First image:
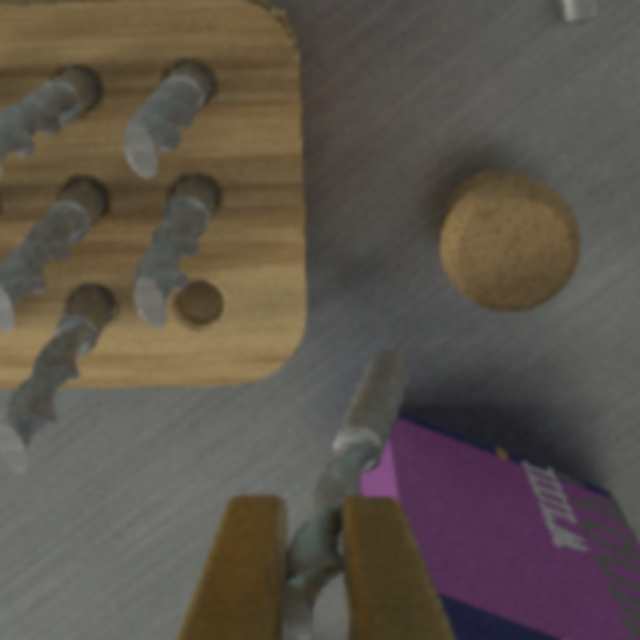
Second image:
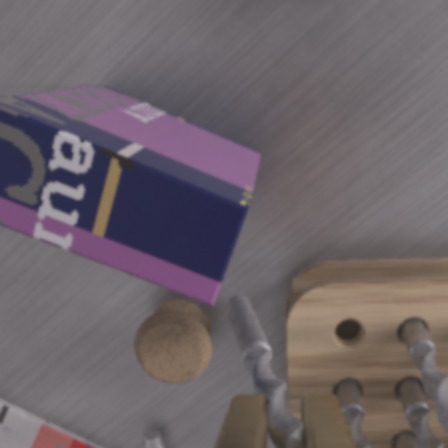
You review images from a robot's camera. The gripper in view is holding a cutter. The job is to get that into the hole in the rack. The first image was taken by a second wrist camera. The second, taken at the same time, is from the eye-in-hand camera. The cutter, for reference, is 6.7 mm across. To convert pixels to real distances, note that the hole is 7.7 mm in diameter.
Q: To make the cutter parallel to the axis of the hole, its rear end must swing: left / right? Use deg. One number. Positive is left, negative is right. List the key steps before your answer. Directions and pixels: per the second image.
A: Leading end at (237, 306)
50 mm back along its center line: (269, 386)
If it were straight, that would be at (223, 386)
The difference has a component of 45.8 px right
At about 4.99 px/mm, that's 45.8 / 4.99 = 9.2 mm
Its rear end leans asin(9.2 / 50) = 11° that way, so its leading end points left
Answer: 11
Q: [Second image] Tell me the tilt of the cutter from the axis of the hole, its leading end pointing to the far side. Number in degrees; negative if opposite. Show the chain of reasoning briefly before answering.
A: If it were straight, the cutter would be seen about 19° from end-on
It's seen about 20° from end-on
Its rear end leans 20 - 19 = 1° to the far side, so its leading end points to the near side
Answer: -1
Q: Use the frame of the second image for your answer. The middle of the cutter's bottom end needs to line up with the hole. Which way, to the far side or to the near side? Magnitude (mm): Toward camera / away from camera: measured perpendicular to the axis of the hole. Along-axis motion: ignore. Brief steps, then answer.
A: The second image: leading end at (237, 306), hole at (348, 333)
The first image: leading end at (389, 367), hole at (200, 304)
Let g be the gap along the axis, d the offset away from the second image's camera, and s the offset to the right in the second image
s ≈ -29.7 mm
In the second image it looks -14.3 mm out along the axis: 0.36 g + 0.91 d + 0.2 s = -14.3
In the first image it looks 1.5 mm out along the axis: 0.3 g - 0.9 d + 0.32 s = 1.5
Solving: g = 4.2 mm, d = -10.8 mm
Answer: 10.8 mm to the far side
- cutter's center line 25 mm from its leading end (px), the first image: (367, 425)
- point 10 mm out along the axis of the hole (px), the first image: (194, 323)
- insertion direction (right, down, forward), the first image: [0.08, -0.25, 0.97]
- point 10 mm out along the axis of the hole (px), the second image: (352, 346)
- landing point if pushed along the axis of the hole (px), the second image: (238, 301)
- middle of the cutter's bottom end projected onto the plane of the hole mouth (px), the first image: (387, 358)
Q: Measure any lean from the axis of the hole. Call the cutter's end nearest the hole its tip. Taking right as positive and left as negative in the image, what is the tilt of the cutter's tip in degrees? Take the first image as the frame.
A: 11°
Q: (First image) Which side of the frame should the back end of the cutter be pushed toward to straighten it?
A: Right
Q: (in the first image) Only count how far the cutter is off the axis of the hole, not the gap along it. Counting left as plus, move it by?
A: 30.5 mm
